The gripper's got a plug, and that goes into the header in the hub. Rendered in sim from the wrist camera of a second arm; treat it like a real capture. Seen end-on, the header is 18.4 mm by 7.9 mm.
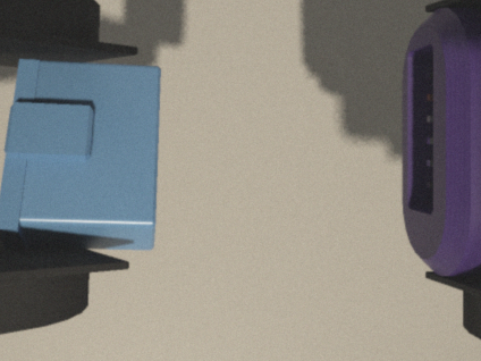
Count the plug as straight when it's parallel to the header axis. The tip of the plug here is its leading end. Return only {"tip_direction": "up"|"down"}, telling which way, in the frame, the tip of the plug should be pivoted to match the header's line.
{"tip_direction": "up"}
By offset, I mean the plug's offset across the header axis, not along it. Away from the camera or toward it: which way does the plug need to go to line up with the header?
away
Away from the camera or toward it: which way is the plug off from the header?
toward
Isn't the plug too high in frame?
No
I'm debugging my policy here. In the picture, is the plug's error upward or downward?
Downward
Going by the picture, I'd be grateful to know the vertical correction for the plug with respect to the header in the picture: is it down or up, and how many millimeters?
Up, 2.9 mm
